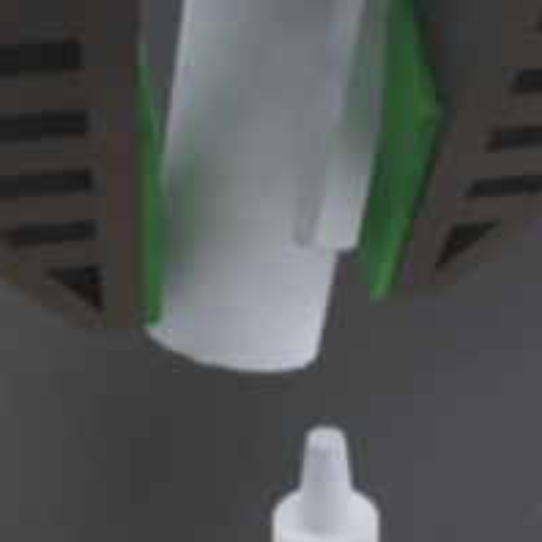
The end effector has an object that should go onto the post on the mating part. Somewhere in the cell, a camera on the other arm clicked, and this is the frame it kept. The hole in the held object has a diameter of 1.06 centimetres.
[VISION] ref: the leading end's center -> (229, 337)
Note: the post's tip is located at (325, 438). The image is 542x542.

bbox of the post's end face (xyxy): [307, 427, 343, 448]
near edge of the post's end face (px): (326, 448)
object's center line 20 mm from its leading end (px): (276, 67)
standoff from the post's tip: 9.3 mm
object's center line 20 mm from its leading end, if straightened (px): (214, 76)
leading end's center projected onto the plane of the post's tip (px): (235, 435)
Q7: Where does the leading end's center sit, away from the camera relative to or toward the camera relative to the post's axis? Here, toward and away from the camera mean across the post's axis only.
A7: away
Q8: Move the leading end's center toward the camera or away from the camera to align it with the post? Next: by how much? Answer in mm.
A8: toward, 0.7 mm
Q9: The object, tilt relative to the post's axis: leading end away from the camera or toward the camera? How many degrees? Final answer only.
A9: toward, 10.8 deg
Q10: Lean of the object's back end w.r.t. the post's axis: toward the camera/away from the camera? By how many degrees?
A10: away, 10.8 deg
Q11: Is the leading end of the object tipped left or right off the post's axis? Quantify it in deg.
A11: left, 12.4 deg
